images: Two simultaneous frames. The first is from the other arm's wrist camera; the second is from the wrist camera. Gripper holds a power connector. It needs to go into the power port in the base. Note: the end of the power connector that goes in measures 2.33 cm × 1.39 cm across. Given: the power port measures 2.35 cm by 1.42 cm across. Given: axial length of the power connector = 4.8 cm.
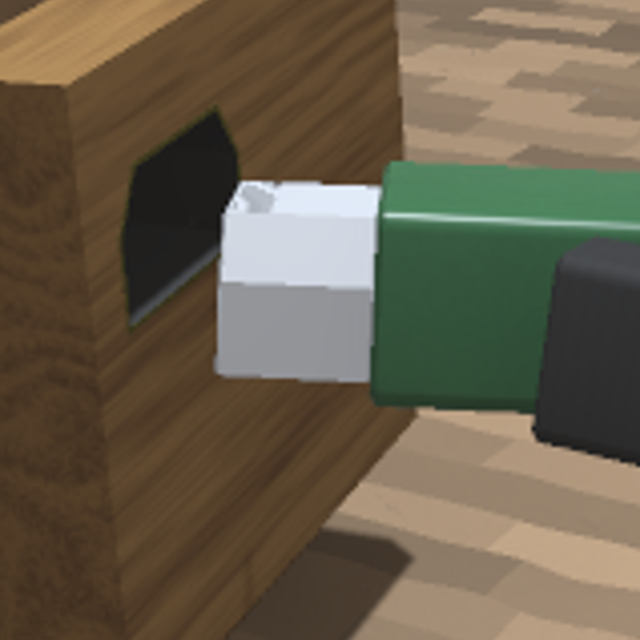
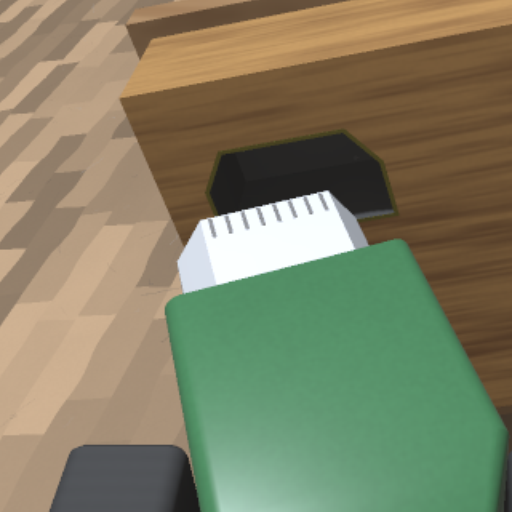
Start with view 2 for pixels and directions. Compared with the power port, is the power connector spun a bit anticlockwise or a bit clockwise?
clockwise
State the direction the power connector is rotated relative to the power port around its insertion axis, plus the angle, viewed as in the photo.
clockwise, 12°
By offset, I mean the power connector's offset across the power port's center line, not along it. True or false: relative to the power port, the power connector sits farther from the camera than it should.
True
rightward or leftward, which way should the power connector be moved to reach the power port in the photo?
rightward
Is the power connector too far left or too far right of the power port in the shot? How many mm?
Left, 1.8 mm
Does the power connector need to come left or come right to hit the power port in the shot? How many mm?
Right, 1.8 mm
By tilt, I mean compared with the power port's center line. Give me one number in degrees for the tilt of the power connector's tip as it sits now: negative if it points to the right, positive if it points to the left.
+21°
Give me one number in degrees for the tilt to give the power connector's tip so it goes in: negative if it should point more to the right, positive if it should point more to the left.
-21°
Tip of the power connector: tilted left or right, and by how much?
Left by 21°
